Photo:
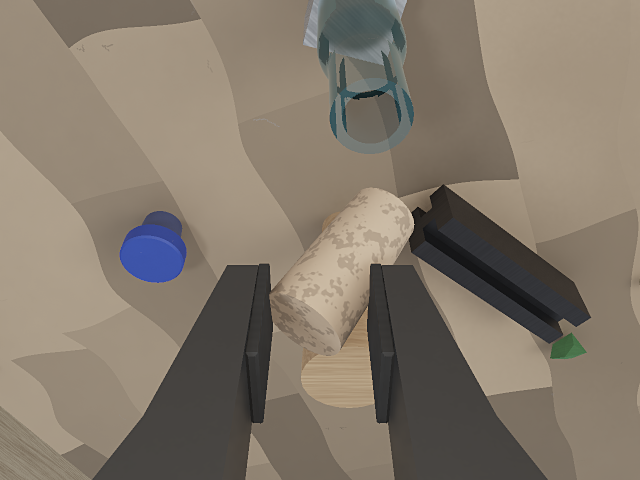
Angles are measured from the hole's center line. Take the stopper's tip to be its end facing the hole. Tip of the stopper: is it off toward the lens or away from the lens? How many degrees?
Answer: Toward the lens, 5°

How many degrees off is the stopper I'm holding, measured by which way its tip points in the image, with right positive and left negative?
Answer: 34°

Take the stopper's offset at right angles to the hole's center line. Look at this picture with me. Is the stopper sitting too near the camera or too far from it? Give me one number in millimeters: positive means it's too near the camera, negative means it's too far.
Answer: +2.8 mm
